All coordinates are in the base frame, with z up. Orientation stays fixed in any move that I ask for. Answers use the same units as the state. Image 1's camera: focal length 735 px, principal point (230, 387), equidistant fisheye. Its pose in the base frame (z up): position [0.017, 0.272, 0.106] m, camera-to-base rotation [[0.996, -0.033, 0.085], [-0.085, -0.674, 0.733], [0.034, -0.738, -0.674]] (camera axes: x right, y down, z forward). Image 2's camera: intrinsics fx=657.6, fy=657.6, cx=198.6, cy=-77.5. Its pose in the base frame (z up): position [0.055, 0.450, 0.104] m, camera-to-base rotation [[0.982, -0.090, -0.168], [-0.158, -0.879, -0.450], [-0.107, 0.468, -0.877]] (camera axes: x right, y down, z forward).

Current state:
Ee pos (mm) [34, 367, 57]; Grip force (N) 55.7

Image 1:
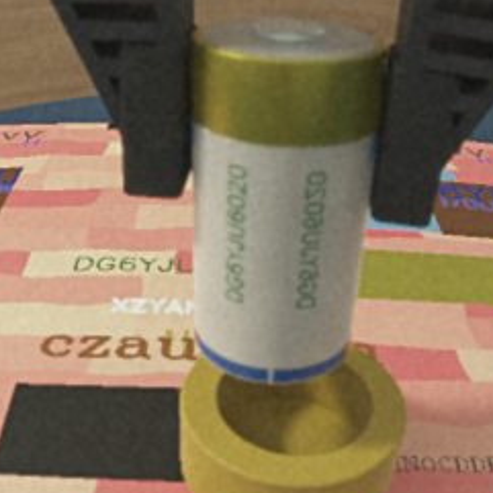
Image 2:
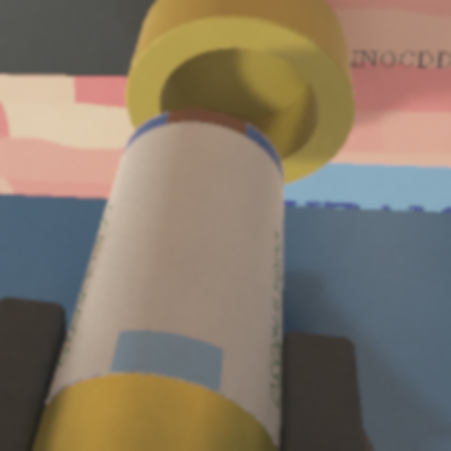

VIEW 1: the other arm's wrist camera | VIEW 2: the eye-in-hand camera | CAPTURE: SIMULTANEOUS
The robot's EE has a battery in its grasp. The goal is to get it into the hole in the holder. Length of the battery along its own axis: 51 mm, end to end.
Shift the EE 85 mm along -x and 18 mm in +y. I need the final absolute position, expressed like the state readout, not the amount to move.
[-51, 385, 57]
